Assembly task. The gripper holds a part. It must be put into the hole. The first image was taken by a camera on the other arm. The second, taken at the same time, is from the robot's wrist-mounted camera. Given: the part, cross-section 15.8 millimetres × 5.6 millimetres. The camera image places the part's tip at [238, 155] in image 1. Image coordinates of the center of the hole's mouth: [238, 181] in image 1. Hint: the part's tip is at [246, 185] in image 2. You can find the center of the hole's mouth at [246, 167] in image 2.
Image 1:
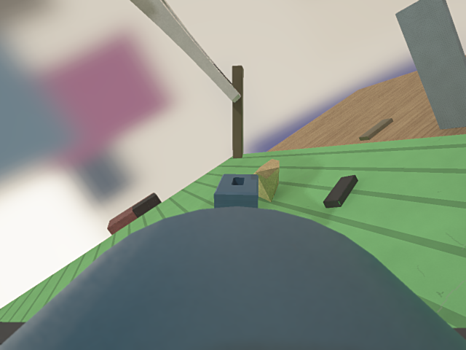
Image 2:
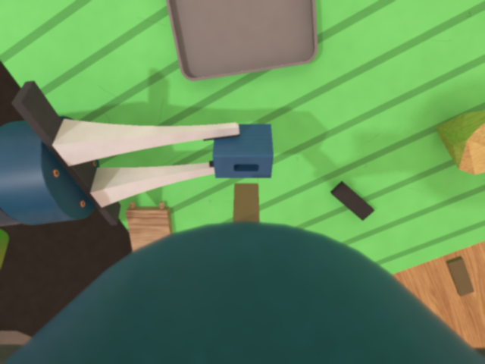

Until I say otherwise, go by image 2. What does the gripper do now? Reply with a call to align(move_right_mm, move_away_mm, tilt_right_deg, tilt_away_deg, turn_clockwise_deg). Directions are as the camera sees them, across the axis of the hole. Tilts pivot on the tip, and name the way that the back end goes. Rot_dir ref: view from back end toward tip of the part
align(0.0, 0.0, 0, 0, 0)
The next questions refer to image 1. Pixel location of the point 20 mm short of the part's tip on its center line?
[238, 121]
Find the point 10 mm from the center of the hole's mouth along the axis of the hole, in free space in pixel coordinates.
[238, 164]
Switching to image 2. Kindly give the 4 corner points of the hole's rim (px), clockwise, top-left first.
[233, 164], [259, 164], [258, 171], [233, 171]
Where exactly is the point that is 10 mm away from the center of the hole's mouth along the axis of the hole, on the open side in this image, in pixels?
[246, 179]
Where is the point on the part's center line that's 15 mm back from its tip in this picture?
[246, 204]
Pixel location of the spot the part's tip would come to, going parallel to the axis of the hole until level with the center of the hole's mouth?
[246, 167]
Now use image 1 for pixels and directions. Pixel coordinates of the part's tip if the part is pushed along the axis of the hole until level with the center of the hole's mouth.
[238, 181]
